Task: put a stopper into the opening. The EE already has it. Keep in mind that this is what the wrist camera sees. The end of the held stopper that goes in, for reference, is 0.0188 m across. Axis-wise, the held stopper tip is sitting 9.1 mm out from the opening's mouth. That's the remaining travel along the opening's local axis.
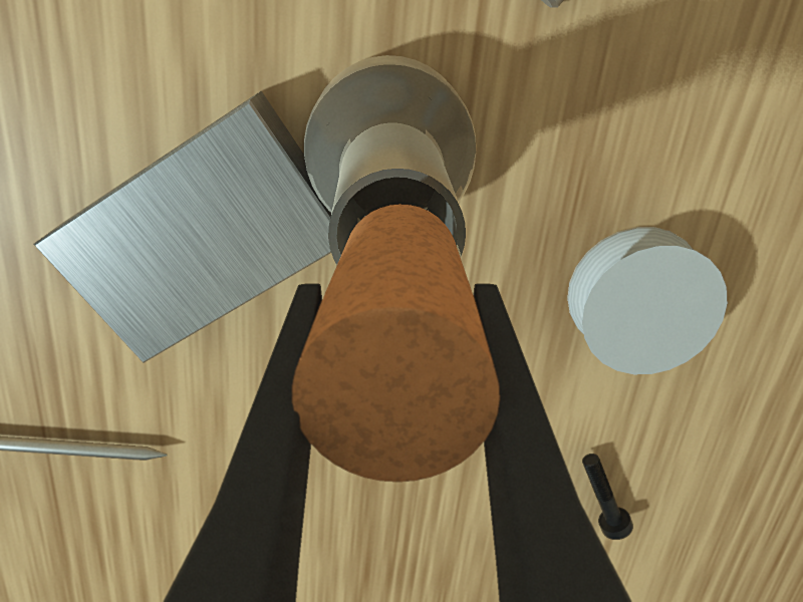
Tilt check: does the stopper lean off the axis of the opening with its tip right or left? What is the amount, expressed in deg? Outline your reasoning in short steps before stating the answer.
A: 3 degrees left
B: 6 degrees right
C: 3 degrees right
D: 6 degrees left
Tip at (401, 258)
30 mm back along its center line: (397, 358)
If it were straight, that would be at (410, 362)
The difference has a component of 12.7 px left
At about 9.24 px/mm, that's 12.7 / 9.24 = 1.4 mm
Its rear end leans asin(1.4 / 30) = 3° that way, so its tip points right
Answer: C

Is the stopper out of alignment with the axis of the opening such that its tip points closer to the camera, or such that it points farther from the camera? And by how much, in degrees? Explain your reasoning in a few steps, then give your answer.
Tip at (401, 258)
30 mm back along its center line: (397, 358)
If it were straight, that would be at (410, 362)
The difference has a component of 4.8 px closer to the camera
At about 7.94 px/mm, that's 4.8 / 7.94 = 0.6 mm
Its rear end leans asin(0.6 / 30) = 1° that way, so its tip points farther from the camera
Answer: Farther, 1 degree

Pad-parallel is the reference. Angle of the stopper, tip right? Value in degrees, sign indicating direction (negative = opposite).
1

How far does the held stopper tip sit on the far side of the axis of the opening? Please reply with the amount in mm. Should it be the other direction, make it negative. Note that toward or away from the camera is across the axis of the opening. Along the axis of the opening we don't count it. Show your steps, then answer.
Tip at (401, 258), opening at (397, 236)
Gap along the axis ≈ 9.1 mm
Pushed straight in, it lands at (399, 237)
Its miss has a component of 1.7 px farther from the camera
Scale that way ≈ 5.77 px/mm
Offset = 1.7 / 5.77 = 0.3 mm
Answer: 0.3

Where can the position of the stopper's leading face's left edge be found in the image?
(345, 262)

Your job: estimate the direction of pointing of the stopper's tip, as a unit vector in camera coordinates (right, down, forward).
[0.01, -0.42, 0.91]

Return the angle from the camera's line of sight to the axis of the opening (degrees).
20 degrees

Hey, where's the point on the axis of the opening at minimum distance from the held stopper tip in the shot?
(399, 257)
